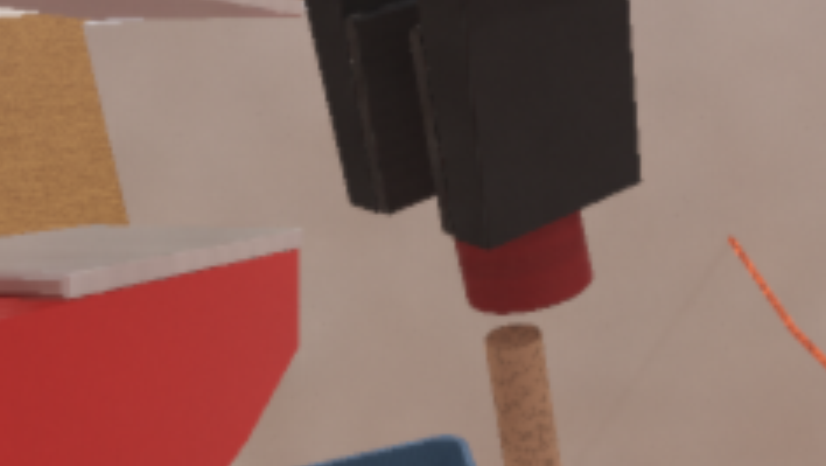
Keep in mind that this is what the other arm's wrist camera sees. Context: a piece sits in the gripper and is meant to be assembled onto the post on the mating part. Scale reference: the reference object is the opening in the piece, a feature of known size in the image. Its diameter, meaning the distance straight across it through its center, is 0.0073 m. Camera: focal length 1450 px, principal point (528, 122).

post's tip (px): (512, 336)
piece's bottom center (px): (530, 289)
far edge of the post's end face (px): (511, 324)
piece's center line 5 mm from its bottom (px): (522, 249)
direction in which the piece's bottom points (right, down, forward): [0.19, 0.95, 0.23]
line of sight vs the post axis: 65°
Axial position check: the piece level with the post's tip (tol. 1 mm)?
no
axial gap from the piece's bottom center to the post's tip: 0.0044 m
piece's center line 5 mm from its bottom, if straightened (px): (524, 249)
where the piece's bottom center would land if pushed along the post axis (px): (535, 324)
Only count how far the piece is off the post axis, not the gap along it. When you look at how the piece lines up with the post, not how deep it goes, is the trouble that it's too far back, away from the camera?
Yes
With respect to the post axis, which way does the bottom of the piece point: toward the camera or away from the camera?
toward
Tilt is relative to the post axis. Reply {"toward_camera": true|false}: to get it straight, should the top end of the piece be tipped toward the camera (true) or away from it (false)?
{"toward_camera": true}
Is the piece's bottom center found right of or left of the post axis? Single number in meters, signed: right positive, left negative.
0.0029
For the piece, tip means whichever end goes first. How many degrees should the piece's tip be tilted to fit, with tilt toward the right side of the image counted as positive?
-3°
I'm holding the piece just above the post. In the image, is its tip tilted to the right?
Yes
